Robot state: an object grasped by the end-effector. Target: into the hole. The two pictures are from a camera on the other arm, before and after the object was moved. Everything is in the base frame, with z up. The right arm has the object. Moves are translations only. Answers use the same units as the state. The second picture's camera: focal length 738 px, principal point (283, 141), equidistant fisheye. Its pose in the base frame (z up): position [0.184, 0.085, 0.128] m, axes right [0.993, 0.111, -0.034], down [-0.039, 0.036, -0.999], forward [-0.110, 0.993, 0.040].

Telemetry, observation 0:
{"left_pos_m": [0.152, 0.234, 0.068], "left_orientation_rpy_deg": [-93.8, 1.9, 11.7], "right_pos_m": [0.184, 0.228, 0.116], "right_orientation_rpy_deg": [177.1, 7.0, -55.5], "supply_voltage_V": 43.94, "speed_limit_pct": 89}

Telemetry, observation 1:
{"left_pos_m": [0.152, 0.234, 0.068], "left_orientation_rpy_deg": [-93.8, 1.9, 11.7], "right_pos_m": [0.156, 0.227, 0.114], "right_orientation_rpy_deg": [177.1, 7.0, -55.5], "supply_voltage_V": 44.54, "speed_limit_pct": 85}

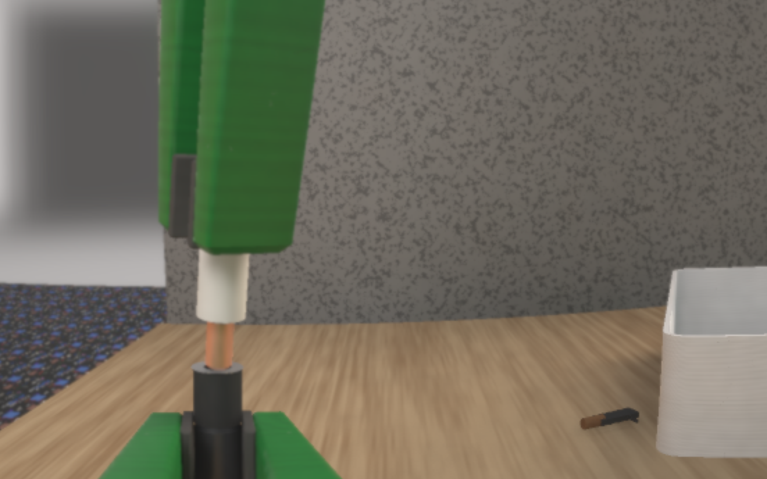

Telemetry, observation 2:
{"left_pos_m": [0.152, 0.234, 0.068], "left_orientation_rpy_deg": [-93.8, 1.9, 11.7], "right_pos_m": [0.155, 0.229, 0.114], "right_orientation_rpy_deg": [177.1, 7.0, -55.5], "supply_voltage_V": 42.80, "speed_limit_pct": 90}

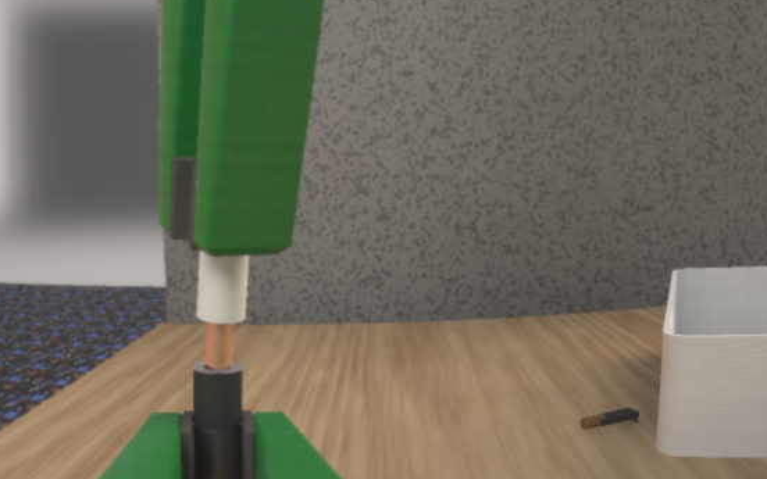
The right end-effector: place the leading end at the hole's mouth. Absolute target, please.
[0.155, 0.230, 0.114]
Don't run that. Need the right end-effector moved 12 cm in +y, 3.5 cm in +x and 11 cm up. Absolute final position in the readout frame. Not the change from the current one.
[0.190, 0.349, 0.224]
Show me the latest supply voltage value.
42.80 V
